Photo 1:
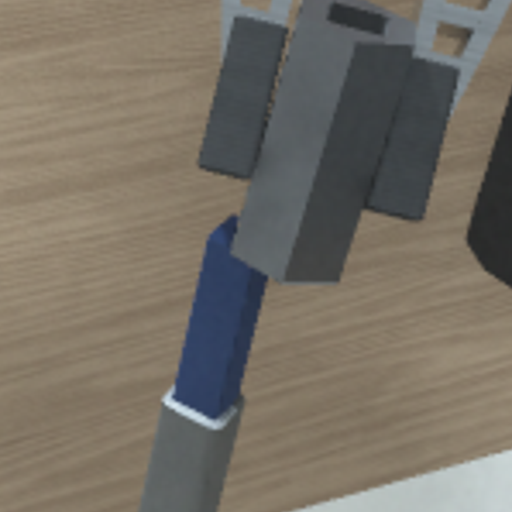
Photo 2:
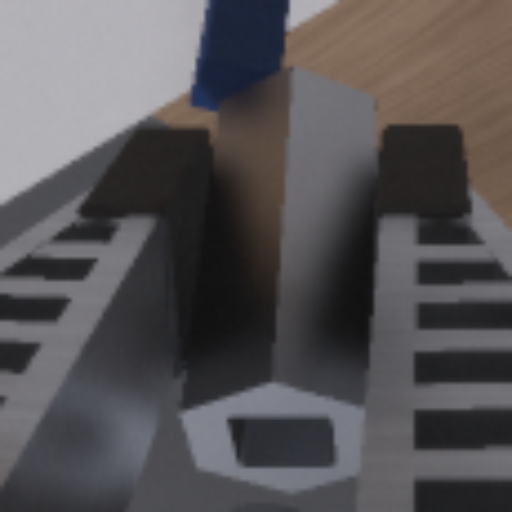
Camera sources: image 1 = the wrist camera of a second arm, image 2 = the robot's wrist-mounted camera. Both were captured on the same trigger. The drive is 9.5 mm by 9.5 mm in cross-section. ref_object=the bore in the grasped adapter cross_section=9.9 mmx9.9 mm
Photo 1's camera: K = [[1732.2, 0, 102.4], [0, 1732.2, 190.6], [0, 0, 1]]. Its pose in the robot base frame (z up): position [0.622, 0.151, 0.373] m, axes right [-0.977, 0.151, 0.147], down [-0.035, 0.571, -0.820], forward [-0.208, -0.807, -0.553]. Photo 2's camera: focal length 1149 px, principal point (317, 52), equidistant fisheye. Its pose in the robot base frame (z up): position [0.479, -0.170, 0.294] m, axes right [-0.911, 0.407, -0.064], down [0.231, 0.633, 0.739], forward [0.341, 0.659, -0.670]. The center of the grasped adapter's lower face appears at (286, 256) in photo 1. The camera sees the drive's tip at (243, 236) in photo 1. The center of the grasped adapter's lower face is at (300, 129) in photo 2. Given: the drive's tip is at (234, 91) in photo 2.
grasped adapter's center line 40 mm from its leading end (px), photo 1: (352, 39)
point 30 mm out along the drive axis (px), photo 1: (279, 87)
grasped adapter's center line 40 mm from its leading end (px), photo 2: (285, 411)
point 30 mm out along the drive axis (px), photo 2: (203, 309)
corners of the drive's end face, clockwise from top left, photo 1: (206, 237), (232, 213), (280, 235), (255, 260)
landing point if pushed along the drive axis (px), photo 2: (301, 119)
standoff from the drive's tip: 2 mm

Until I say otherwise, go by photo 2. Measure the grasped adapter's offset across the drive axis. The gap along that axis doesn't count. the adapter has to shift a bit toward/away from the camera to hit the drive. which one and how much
toward, 4 mm

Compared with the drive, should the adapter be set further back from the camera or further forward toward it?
Further forward
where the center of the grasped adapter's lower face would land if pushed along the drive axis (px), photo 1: (284, 263)

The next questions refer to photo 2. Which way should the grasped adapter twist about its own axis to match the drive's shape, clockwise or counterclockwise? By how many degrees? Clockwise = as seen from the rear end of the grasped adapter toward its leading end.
clockwise, 21°

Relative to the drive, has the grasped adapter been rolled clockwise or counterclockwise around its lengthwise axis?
counterclockwise

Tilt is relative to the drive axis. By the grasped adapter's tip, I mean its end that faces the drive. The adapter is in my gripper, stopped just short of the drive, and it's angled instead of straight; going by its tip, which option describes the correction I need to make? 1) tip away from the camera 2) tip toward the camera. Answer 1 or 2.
2

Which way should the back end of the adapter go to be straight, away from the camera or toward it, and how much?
Away from the camera, 8 degrees.

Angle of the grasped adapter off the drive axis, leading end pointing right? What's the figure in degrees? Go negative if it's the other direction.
-1
